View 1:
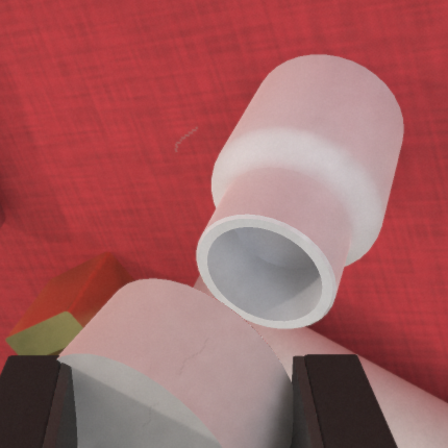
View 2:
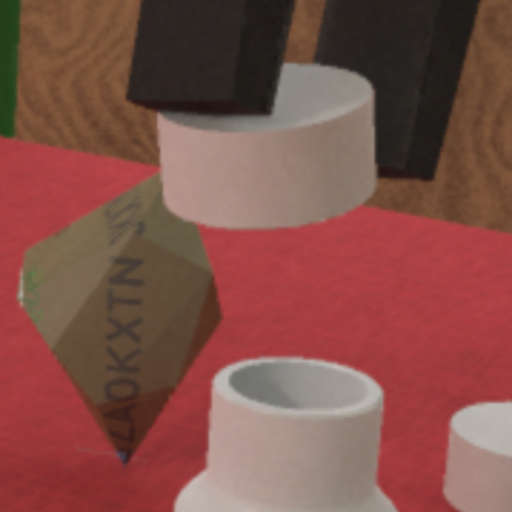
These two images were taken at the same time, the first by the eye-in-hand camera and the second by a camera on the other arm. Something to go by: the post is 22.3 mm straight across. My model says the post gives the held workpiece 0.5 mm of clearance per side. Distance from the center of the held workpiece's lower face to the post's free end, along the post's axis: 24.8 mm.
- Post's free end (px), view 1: (263, 275)
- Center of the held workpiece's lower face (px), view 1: (197, 370)
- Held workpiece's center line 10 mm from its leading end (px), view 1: (152, 433)
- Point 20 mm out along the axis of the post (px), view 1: (220, 379)
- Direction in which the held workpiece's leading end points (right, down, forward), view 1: [0.51, -0.40, 0.76]
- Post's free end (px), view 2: (298, 385)
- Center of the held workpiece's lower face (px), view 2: (268, 191)
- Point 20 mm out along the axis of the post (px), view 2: (310, 238)
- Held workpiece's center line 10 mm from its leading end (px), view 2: (264, 118)
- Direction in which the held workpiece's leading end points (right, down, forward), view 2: [0.12, 0.91, 0.40]
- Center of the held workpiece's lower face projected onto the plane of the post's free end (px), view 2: (255, 371)
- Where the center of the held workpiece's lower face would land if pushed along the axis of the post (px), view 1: (255, 239)
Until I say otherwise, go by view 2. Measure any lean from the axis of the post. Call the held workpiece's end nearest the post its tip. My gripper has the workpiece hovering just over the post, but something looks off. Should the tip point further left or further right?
Further left.
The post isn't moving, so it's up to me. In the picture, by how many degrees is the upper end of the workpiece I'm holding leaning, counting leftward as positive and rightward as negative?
7°
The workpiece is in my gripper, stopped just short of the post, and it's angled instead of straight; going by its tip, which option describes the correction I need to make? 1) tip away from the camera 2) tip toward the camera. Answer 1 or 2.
2
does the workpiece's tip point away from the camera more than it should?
yes
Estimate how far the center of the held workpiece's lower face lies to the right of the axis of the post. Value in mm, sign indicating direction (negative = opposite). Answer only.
-5.7
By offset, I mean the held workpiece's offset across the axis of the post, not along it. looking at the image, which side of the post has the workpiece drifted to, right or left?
left
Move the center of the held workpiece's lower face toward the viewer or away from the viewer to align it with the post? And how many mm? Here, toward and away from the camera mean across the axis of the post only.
3.8 mm toward
